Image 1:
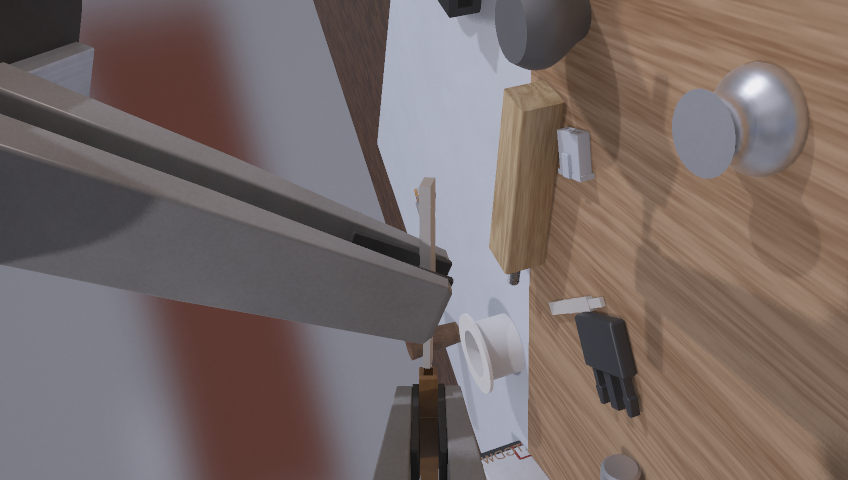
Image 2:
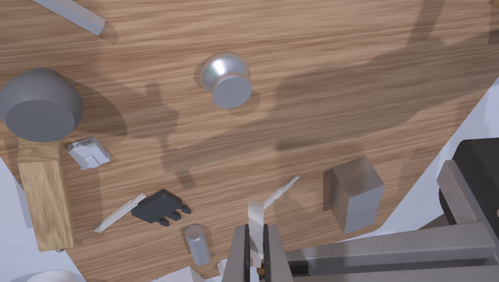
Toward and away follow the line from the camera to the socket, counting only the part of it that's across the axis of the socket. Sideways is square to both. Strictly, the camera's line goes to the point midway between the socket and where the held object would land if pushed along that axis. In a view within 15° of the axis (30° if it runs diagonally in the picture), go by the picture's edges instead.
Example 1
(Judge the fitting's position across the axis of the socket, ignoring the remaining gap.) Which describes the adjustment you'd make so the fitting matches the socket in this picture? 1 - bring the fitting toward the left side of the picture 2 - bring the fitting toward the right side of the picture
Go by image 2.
2
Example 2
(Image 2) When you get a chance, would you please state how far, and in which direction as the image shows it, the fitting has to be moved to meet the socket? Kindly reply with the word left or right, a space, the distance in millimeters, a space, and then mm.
right 2.5 mm
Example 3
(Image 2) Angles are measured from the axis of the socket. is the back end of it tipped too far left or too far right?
right
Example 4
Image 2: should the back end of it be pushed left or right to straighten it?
left
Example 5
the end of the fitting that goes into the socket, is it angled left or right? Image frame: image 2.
left
